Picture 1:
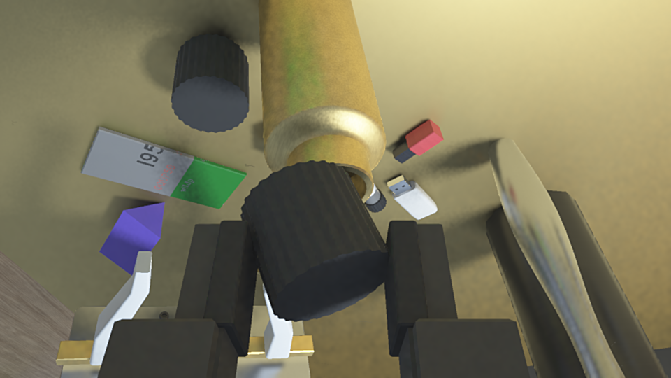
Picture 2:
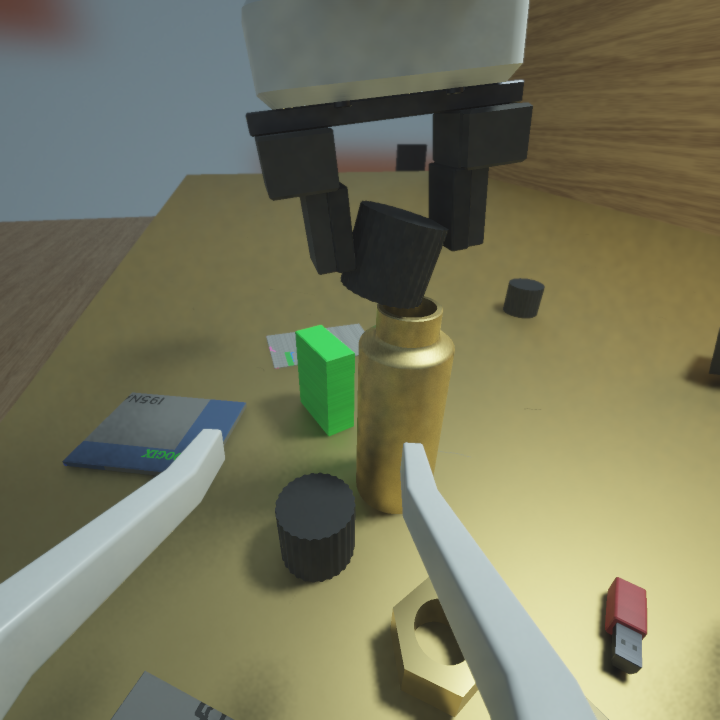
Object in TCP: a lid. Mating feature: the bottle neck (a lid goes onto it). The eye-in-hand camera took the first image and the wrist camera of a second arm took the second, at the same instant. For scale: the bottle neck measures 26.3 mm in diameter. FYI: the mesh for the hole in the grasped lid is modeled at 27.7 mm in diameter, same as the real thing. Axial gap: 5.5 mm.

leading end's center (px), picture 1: (297, 200)
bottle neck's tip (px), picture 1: (331, 192)
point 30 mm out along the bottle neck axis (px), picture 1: (344, 281)
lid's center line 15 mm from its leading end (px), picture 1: (315, 242)
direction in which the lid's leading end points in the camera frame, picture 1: [-0.37, -0.75, 0.55]
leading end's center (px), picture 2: (380, 290)
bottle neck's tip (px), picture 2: (409, 305)
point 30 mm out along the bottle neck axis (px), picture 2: (417, 228)
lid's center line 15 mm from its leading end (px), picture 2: (392, 253)
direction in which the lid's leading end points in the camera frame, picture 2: [-0.27, 0.84, 0.46]
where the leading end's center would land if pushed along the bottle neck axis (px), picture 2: (380, 303)
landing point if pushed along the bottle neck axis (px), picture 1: (295, 185)

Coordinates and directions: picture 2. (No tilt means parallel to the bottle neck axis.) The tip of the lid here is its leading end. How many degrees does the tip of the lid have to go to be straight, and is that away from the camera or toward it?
5°, away from the camera

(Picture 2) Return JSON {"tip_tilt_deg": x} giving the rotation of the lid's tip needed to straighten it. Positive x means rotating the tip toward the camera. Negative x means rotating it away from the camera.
{"tip_tilt_deg": -5}

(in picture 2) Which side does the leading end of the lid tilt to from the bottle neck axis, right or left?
left

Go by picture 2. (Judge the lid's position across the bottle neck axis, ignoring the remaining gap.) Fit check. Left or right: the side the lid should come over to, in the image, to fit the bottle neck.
Right

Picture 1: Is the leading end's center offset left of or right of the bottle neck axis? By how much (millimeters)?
11 mm left

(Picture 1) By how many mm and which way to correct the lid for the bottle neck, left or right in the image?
11 mm right
